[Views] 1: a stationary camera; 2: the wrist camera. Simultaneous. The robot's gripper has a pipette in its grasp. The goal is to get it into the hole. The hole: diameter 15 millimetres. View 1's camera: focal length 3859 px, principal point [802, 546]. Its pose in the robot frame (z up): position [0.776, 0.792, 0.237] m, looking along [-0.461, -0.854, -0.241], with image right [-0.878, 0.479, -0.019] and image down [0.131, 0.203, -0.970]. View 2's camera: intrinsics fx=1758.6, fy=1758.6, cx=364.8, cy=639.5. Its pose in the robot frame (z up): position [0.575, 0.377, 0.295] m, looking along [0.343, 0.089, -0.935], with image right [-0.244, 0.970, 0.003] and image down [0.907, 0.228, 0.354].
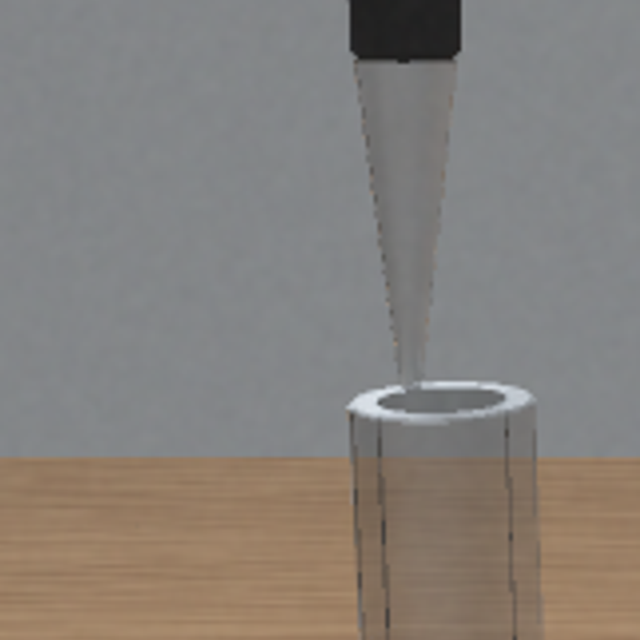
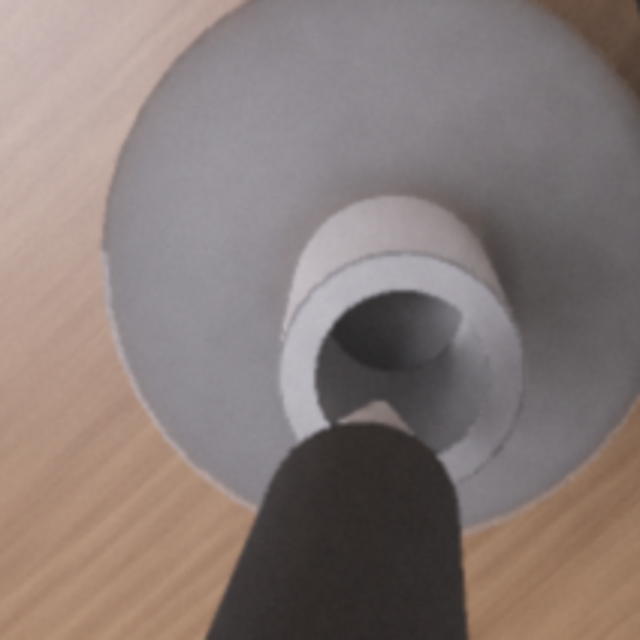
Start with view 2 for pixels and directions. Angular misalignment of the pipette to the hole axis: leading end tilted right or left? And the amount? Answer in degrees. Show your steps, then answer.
Leading end at [378, 414]
50 mm back along its center line: [354, 563]
If it were straight, that would be at [387, 615]
The difference has a component of 33.4 px left
At about 17.22 px/mm, that's 33.4 / 17.22 = 1.9 mm
Its rear end leans asin(1.9 / 50) = 2° that way, so its leading end points right
Answer: right, 2 degrees

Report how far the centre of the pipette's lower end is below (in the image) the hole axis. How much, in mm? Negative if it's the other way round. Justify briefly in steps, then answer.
Leading end at [378, 414], hole at [401, 378]
Gap along the axis ≈ 1.5 mm
Pushed straight in, it lands at [378, 410]
Its miss has a component of 32.5 px down in the image
Scale that way ≈ 11.52 px/mm
Offset = 32.5 / 11.52 = 2.8 mm
Answer: 2.8

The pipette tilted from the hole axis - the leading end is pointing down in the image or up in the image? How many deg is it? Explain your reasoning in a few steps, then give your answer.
Leading end at [378, 414]
50 mm back along its center line: [354, 563]
If it were straight, that would be at [387, 615]
The difference has a component of 51.6 px up in the image
At about 16.28 px/mm, that's 51.6 / 16.28 = 3.2 mm
Its rear end leans asin(3.2 / 50) = 4° that way, so its leading end points down in the image
Answer: down, 4 degrees

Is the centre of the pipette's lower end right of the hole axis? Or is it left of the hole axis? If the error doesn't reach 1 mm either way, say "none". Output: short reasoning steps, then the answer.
Leading end at [378, 414], hole at [401, 378]
Gap along the axis ≈ 1.5 mm
Pushed straight in, it lands at [378, 410]
Its miss has a component of 23.1 px left
Scale that way ≈ 11.7 px/mm
Offset = 23.1 / 11.7 = 2.0 mm
Answer: left
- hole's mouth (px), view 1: [441, 400]
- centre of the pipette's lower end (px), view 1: [410, 388]
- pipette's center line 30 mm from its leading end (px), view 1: [406, 126]
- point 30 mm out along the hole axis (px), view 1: [430, 140]
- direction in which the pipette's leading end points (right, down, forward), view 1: [0.00, 0.99, 0.17]
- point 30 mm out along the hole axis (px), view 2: [411, 471]
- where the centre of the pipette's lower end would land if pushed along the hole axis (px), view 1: [411, 401]
